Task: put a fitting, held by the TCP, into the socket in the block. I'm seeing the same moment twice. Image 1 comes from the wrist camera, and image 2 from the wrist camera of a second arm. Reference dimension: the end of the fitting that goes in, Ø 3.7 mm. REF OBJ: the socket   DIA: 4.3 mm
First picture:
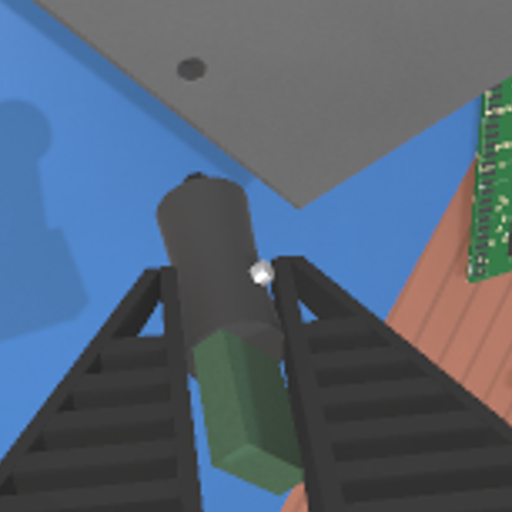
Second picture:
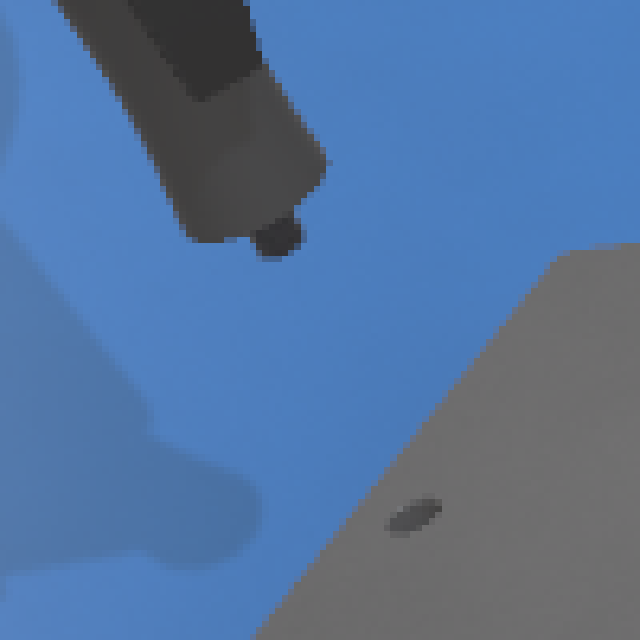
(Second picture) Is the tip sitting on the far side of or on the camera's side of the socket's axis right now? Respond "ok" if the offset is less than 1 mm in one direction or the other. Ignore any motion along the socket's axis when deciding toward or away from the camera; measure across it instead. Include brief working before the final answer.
The second picture: tip at (282, 245), socket at (413, 515)
The first picture: tip at (195, 182), socket at (191, 70)
Let g be the gap along the axis, d the offset away from the second picture's camera, and s the offset to the right in the second picture
s ≈ 1.2 mm
In the second picture it looks 21.7 mm out along the axis: 0.89 g + 0.45 d = 21.7
In the first picture it looks -1.5 mm across the axis (right is positive): -0.99 d + 0.17 s = -1.5
Solving: g = 23.5 mm, d = 1.7 mm
So: far side
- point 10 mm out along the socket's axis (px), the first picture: (198, 117)
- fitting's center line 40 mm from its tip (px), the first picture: (263, 467)
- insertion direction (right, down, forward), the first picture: [-0.11, -0.68, 0.73]
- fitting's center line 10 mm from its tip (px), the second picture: (222, 136)
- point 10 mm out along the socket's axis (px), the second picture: (353, 409)
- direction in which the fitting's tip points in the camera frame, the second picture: [0.50, 0.76, 0.41]
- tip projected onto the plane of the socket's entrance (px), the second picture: (422, 498)
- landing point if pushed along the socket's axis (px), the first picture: (180, 63)
